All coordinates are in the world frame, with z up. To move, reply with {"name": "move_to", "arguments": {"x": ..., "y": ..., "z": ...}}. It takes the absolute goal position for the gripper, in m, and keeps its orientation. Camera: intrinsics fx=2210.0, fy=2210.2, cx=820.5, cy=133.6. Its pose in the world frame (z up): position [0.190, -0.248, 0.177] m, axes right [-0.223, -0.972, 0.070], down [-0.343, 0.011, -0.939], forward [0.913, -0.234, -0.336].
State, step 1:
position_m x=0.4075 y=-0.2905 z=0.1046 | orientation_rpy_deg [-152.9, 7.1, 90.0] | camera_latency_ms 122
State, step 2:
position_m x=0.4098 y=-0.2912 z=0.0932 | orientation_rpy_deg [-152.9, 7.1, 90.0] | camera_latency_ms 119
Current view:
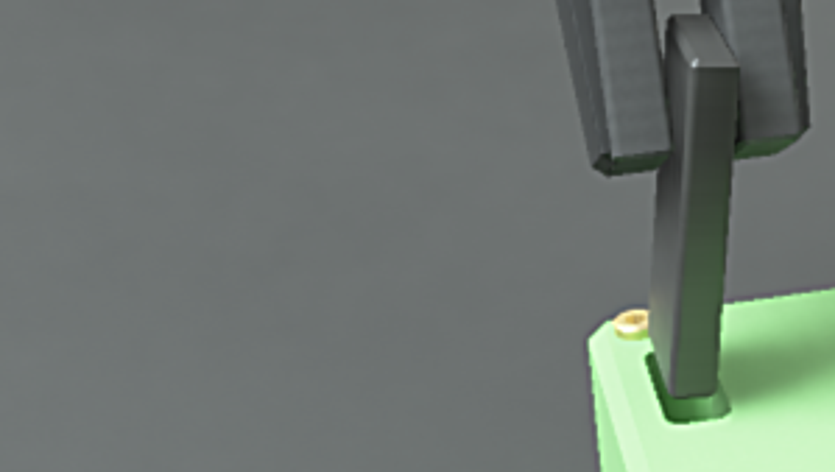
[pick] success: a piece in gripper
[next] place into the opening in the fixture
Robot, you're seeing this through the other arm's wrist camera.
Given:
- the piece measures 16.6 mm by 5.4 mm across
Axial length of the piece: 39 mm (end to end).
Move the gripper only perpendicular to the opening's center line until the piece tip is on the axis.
{"name": "move_to", "arguments": {"x": 0.4103, "y": -0.2917, "z": 0.0933}}
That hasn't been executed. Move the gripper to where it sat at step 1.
{"name": "move_to", "arguments": {"x": 0.4075, "y": -0.2905, "z": 0.1046}}
